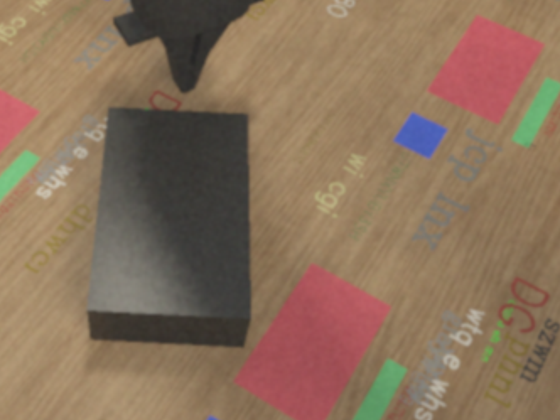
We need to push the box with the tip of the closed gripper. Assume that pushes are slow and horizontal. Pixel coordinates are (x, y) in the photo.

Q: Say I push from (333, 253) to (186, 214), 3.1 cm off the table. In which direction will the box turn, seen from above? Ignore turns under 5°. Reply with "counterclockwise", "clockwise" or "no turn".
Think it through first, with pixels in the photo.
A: In the photo, it goes mostly left.
The center of mass is at (172, 221). Projected to the push's height, it's at (173, 209).
The push's line passes through the center of mass.
Pushing left, through the center of mass, slides it with almost no turn.
Answer: no turn
